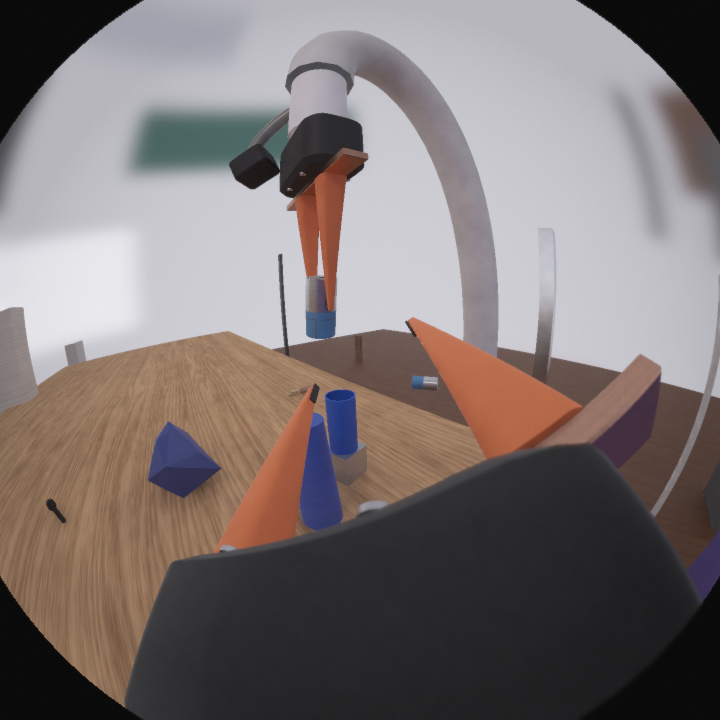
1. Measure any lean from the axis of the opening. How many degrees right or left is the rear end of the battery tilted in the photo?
4.2° right.
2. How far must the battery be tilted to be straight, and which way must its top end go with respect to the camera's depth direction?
10.4 degrees, top end away from the camera
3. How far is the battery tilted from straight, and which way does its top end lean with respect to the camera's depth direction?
10.4 degrees, top end toward the camera
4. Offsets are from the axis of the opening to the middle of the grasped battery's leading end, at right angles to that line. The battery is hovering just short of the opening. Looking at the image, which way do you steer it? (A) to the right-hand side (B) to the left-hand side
A
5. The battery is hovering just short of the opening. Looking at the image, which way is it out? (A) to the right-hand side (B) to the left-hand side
B
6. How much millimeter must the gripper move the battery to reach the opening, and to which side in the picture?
14 mm to the right
